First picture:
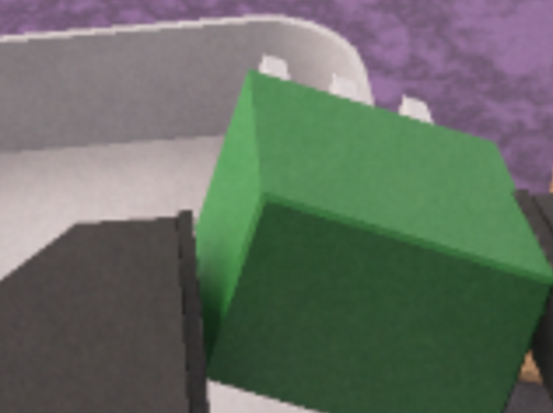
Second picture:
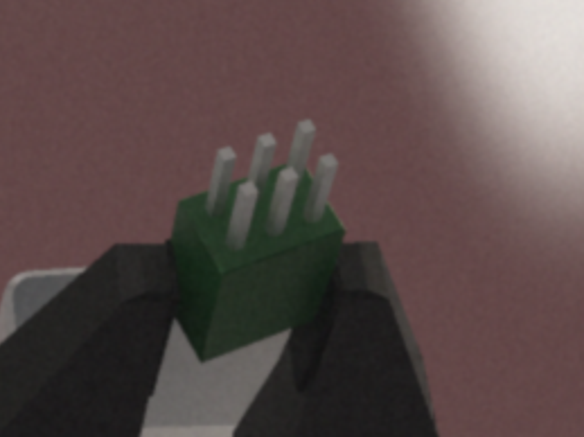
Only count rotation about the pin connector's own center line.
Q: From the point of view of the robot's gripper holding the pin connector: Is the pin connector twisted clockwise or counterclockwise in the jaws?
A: clockwise
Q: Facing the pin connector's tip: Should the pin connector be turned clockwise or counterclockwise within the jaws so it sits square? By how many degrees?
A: 21 degrees clockwise
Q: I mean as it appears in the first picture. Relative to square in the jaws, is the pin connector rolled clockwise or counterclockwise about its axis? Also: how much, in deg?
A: 21 degrees clockwise
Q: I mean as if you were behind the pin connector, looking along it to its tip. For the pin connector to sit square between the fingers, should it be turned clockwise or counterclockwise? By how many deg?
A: 21 degrees counterclockwise
